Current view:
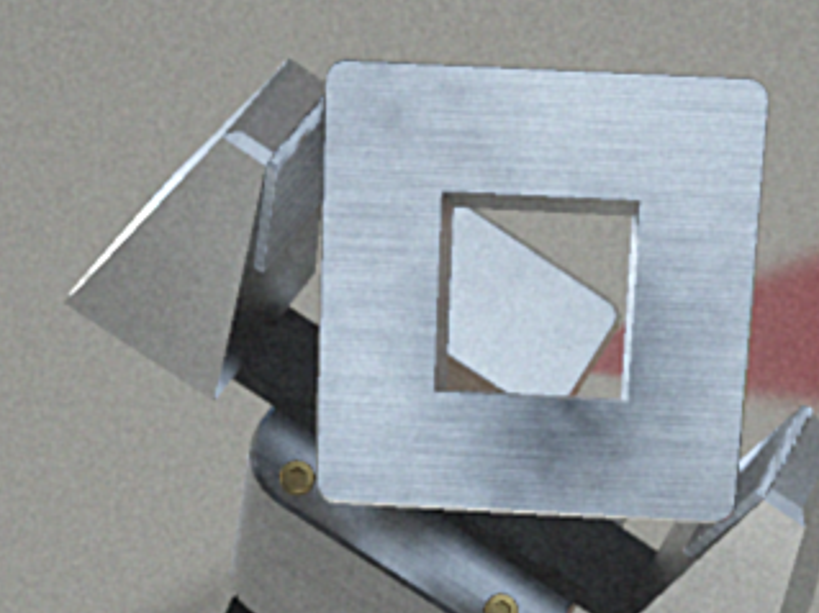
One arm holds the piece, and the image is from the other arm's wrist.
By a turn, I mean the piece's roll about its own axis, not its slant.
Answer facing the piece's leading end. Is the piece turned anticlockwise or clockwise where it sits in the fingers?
anticlockwise
